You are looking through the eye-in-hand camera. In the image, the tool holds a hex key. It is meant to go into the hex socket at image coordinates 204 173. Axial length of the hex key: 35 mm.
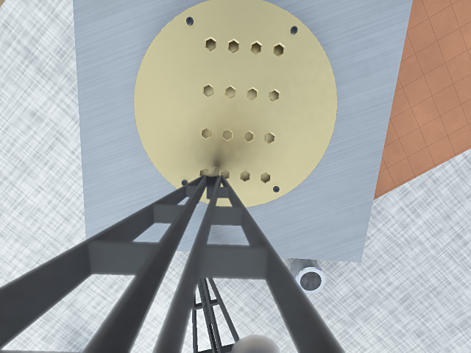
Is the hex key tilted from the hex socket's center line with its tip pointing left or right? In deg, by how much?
right, 1.0°
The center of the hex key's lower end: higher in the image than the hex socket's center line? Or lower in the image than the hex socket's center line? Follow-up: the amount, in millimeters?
higher, 3.1 mm
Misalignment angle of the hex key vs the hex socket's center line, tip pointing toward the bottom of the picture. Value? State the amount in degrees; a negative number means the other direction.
-1.8
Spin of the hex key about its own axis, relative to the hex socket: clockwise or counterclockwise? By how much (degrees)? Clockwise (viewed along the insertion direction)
counterclockwise, 2.5°
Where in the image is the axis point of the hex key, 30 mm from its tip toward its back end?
(211, 179)
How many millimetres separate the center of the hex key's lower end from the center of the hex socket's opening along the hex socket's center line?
Unclear from nearly end-on: about 0 to 12 mm. A side view would settle it.
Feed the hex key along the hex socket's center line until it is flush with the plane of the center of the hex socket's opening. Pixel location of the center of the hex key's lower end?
(216, 169)
